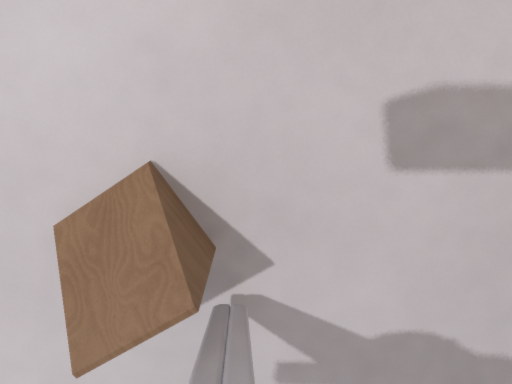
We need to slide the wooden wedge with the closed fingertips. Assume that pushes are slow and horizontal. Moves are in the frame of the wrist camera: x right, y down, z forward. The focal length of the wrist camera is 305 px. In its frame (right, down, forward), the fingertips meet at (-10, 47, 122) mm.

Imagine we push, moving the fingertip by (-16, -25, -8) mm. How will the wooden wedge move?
It slides, and turns counterclockwise by about 20° (seen from above).

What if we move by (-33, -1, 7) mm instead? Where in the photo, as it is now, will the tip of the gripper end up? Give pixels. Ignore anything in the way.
(153, 300)
